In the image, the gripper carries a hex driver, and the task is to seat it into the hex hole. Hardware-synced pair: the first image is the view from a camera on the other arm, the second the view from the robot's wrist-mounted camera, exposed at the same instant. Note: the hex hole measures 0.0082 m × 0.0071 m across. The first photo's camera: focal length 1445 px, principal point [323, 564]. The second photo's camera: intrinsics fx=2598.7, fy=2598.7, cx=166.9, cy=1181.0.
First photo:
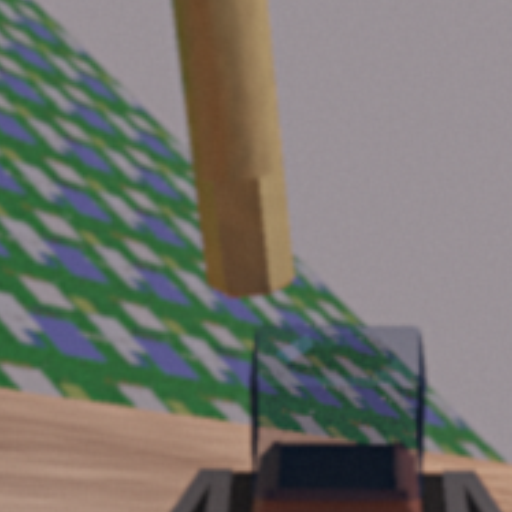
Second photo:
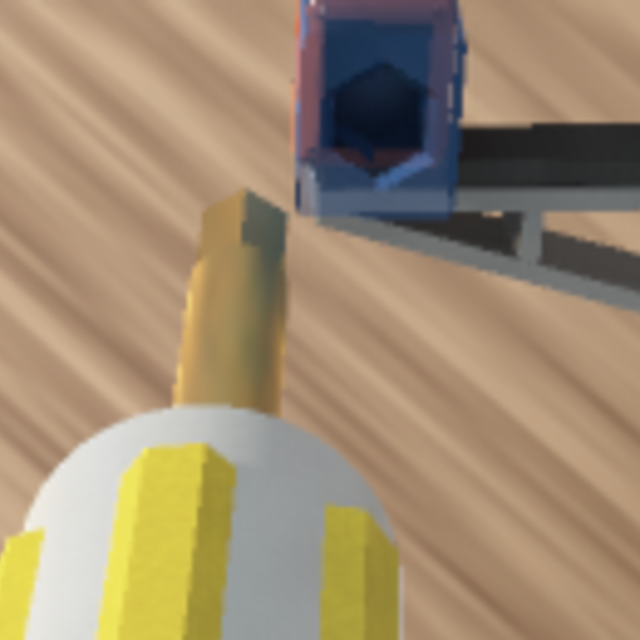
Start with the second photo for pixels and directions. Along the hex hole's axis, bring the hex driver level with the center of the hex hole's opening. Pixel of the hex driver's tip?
[245, 223]
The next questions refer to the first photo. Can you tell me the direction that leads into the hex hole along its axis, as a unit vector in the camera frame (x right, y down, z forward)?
[0.00, 0.85, 0.52]
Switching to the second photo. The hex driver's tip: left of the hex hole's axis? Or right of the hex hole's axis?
Left
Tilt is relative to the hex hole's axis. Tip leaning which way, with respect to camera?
Toward the camera.
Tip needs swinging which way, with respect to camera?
Away from the camera.
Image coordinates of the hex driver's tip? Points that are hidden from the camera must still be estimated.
[245, 232]
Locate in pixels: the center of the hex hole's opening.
[379, 127]
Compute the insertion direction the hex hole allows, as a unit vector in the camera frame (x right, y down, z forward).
[0.03, -0.64, 0.77]
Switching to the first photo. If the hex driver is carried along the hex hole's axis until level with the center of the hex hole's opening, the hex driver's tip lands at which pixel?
[251, 307]
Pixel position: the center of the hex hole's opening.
[338, 354]
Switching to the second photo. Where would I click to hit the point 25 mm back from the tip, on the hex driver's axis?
[228, 389]
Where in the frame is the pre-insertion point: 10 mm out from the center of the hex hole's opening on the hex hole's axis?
[384, 172]
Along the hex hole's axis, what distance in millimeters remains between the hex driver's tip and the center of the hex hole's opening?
1.9 mm
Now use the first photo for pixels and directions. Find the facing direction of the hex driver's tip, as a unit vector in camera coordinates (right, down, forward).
[0.08, 0.87, 0.48]
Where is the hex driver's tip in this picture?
[251, 286]
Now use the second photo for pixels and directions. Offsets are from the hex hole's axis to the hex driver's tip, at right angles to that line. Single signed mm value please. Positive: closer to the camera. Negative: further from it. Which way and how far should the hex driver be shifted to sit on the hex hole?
6.6
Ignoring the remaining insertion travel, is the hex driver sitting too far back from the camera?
Yes.
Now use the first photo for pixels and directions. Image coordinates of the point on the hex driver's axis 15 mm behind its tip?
[231, 107]
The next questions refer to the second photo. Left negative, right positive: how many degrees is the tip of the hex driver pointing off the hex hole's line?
3°
